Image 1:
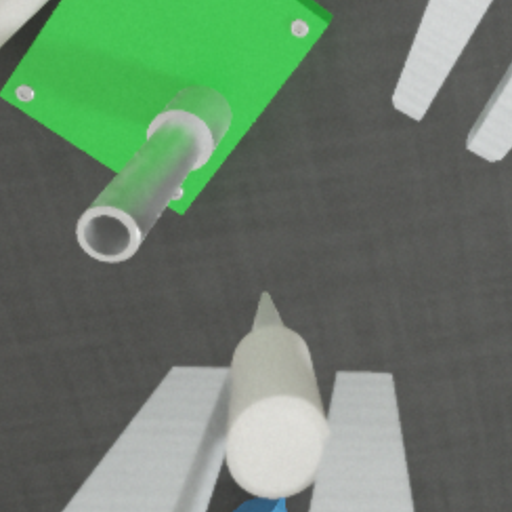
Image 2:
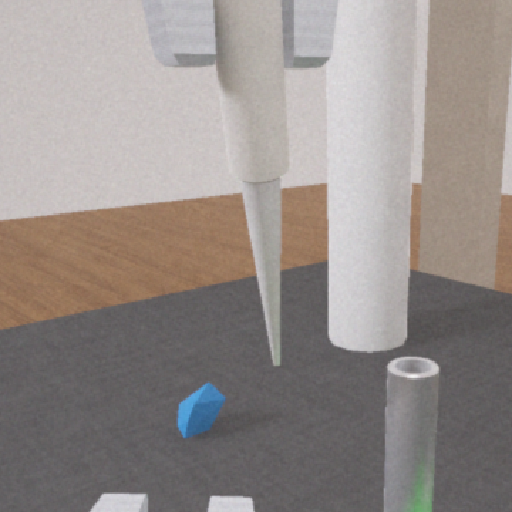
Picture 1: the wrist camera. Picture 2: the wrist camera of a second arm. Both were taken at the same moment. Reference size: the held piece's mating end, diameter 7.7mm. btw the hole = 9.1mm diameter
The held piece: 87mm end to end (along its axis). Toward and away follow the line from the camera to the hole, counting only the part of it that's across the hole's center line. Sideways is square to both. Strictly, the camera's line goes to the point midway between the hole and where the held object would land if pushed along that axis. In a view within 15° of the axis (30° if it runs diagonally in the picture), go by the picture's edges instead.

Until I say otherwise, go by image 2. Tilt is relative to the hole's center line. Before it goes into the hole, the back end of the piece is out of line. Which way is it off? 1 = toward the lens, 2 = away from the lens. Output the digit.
1
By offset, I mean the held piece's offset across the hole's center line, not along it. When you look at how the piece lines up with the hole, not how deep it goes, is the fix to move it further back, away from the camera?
Yes
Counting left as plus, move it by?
-32.5 mm
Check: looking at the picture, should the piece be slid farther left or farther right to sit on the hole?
Farther right
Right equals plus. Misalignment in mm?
-32.5 mm
